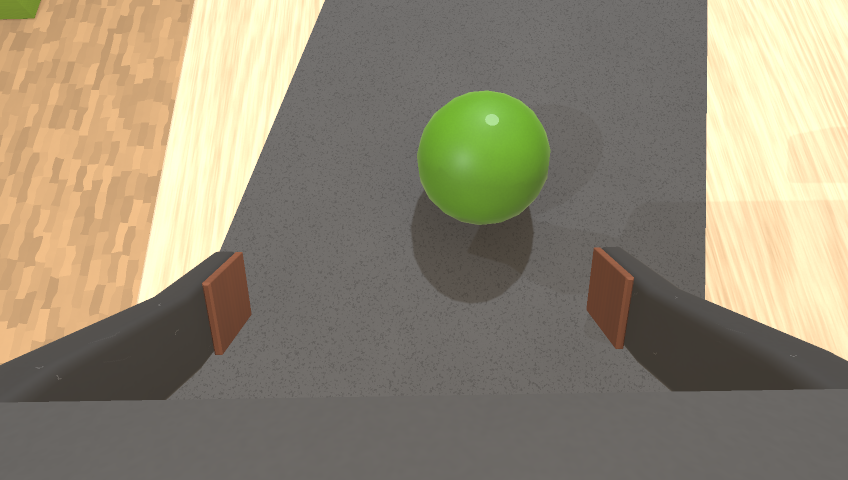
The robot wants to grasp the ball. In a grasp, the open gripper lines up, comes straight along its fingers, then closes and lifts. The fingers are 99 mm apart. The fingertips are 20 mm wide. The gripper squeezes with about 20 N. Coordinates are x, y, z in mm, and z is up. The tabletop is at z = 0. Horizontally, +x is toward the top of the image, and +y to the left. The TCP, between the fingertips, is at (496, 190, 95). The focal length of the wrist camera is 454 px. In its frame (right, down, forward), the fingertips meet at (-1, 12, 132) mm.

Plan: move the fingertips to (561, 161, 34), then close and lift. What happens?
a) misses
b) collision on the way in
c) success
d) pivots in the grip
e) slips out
c

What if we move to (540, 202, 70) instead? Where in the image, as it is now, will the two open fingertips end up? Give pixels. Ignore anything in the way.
(256, 186) and (520, 183)

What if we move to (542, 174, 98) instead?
(314, 139) and (622, 136)

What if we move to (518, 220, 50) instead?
(219, 260) and (468, 257)

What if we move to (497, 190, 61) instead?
(281, 306) and (556, 302)

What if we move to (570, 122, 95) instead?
(474, 77) and (756, 75)

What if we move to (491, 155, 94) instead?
(370, 298) and (714, 294)
